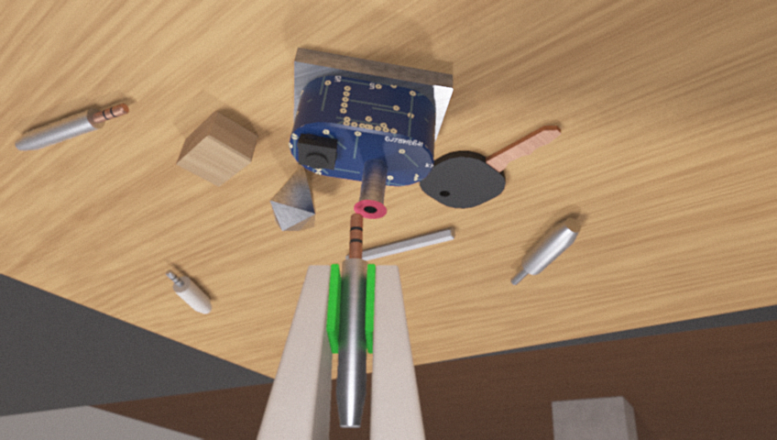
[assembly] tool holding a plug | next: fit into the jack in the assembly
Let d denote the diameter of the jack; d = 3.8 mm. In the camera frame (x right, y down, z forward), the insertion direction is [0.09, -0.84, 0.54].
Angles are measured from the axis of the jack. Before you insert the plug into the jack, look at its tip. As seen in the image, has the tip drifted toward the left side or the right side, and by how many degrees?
The left side, 5.6 degrees
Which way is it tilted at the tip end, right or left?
left
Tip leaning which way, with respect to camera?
Toward the camera.
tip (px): [356, 215]
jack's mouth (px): [370, 209]
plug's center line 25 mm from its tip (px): [354, 304]
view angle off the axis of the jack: 56.5°
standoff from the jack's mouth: 2.1 mm
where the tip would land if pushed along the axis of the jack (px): [357, 208]
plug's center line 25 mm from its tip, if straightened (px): [344, 299]
